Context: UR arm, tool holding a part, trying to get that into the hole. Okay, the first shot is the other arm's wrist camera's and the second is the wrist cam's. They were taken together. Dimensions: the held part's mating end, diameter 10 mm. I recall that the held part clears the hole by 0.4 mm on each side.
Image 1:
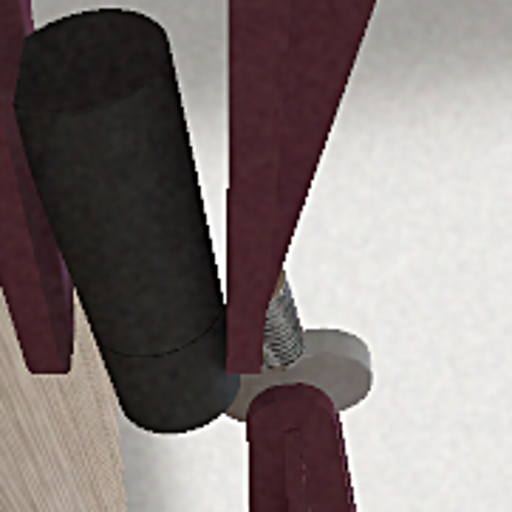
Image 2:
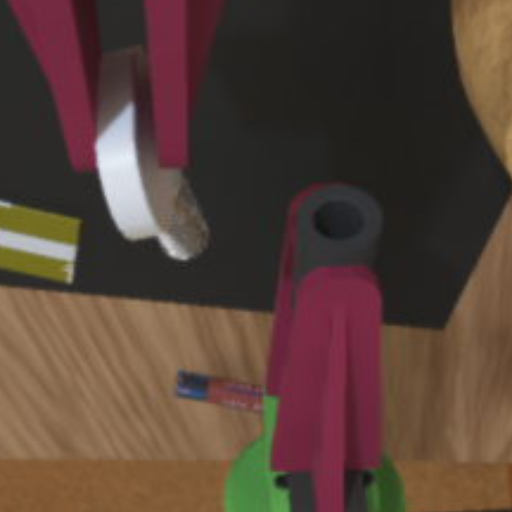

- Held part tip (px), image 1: (258, 281)
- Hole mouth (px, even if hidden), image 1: (179, 385)
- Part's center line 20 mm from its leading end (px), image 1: (281, 348)
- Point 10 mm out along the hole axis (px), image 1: (192, 429)
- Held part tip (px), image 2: (186, 238)
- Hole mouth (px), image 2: (338, 218)
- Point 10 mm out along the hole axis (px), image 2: (342, 187)
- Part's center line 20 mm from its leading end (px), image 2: (157, 181)
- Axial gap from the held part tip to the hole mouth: 10.8 mm
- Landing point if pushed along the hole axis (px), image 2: (190, 268)
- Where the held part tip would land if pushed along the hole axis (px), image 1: (249, 229)
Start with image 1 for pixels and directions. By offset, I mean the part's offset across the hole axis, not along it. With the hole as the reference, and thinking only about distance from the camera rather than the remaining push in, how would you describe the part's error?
Further from the camera than the target
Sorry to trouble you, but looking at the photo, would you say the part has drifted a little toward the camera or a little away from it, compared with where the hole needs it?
away
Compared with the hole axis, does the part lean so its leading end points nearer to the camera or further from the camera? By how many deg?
9° nearer
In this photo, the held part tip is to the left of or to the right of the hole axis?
Right
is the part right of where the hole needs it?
yes
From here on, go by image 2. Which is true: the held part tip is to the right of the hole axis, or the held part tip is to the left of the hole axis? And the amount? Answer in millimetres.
31.8 mm left
